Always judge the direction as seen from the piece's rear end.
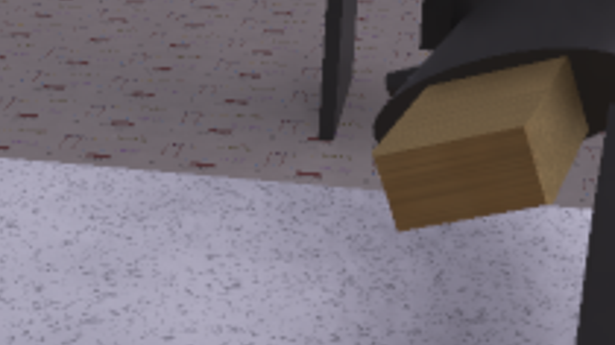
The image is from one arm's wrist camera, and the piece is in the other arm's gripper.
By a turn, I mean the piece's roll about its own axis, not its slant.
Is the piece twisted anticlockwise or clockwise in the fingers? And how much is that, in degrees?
clockwise, 21°
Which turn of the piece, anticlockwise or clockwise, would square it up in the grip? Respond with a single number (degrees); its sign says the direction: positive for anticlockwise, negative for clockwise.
21
